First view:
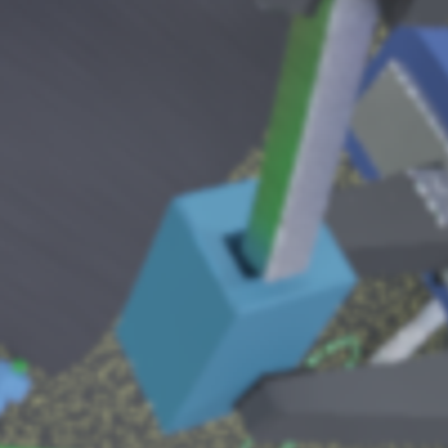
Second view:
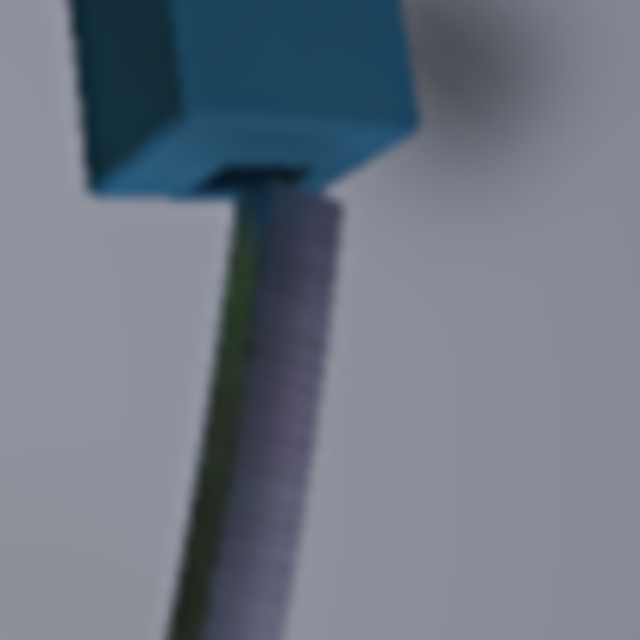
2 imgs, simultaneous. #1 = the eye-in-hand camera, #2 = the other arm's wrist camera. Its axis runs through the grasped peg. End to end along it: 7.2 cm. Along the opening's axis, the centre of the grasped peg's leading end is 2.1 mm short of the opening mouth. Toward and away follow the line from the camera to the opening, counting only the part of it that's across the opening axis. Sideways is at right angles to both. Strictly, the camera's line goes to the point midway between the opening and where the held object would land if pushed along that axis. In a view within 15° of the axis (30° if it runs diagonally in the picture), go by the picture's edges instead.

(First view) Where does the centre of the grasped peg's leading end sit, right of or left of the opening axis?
Right

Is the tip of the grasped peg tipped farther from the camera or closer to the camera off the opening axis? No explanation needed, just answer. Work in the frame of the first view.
Closer

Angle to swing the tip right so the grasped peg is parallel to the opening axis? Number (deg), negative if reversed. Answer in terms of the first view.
-11.0

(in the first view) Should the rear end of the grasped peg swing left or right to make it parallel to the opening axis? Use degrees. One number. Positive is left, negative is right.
-11.0

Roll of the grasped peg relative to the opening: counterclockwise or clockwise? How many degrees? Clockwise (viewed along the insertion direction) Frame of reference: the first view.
Counterclockwise, 0.5°

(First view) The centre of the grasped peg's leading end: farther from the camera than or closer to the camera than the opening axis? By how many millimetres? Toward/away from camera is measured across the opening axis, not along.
Closer, 1 mm

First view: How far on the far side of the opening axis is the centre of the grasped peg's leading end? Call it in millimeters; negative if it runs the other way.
-1
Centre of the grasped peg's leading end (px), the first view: (273, 259)
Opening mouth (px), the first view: (255, 251)
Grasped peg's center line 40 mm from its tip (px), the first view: (325, 56)
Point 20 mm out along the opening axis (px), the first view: (295, 179)
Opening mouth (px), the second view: (252, 180)
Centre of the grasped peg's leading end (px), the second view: (289, 201)
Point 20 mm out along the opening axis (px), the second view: (271, 393)
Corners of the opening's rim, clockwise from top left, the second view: (189, 192), (229, 163), (317, 168), (274, 196)
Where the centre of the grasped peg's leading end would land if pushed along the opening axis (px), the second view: (286, 179)
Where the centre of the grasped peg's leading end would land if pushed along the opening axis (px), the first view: (269, 266)

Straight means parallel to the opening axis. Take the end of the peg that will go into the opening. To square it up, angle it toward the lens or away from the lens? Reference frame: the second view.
Toward the lens
